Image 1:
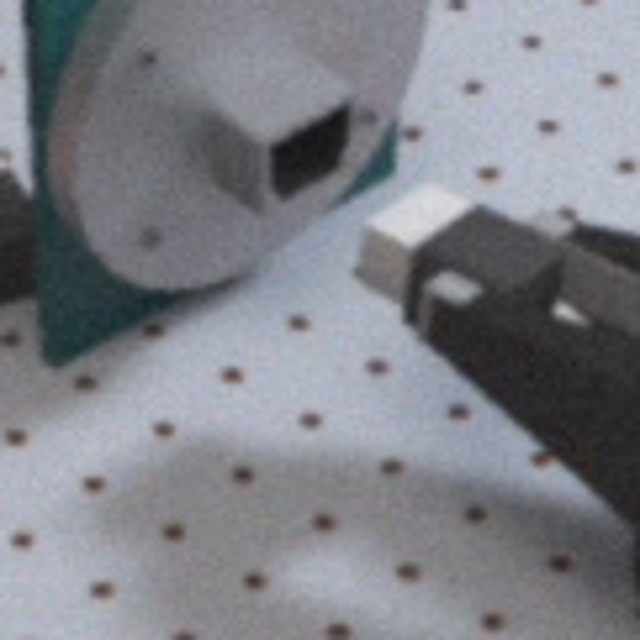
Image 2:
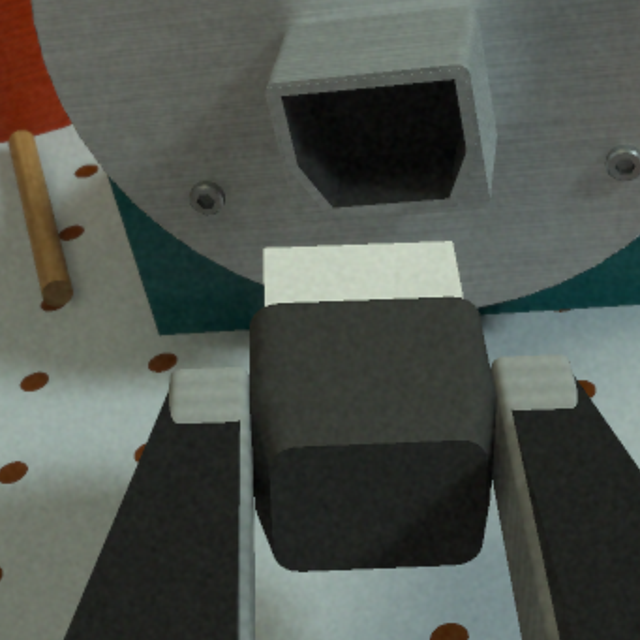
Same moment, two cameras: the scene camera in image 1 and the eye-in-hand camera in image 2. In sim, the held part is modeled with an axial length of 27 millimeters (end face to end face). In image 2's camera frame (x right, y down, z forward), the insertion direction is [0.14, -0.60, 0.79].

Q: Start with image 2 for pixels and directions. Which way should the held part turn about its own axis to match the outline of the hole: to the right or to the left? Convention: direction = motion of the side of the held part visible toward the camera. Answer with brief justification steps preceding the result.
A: Across its tip, its midline runs from (266, 305) to (449, 298)
Matched to the hole, that would run from (268, 318) to (448, 285)
So it's rolled about 10° to the right
Answer: Left
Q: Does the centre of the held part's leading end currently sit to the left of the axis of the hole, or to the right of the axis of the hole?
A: Right
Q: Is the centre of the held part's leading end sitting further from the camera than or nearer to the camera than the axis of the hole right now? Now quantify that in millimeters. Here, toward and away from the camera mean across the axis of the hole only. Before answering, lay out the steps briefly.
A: Image 2: tip at (358, 302), hole at (378, 146)
Image 1: tip at (390, 237), hole at (309, 155)
Let g be the gap along the axis, d the offset away from image 2's camera, and s the offset to the right in image 2
s ≈ 1.2 mm
In image 2 it looks 14.4 mm out along the axis: 0.55 g + 0.84 d - 0.01 s = 14.4
In image 1 it looks 17.9 mm out along the axis: 0.82 g + 0.29 d + 0.49 s = 17.9
Solving: g = 19.6 mm, d = 4.3 mm
Answer: Further, 4.3 mm
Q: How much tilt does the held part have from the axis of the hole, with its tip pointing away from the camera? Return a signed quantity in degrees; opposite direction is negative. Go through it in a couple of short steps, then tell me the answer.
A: If it were straight, the held part would be seen about 39° from end-on
It's seen about 37° from end-on
Its back end leans 39 - 37 = 2° nearer to the camera, so its tip points further from the camera
Answer: 2
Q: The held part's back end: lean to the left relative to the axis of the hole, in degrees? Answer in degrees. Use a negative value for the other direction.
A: -10
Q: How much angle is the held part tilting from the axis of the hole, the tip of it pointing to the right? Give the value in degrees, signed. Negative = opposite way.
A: -10
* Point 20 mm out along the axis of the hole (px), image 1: (395, 215)
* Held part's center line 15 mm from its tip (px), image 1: (467, 276)
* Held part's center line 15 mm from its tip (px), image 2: (368, 408)
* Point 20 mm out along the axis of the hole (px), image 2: (352, 265)
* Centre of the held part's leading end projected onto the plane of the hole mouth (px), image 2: (382, 185)
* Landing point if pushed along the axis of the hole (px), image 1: (307, 178)
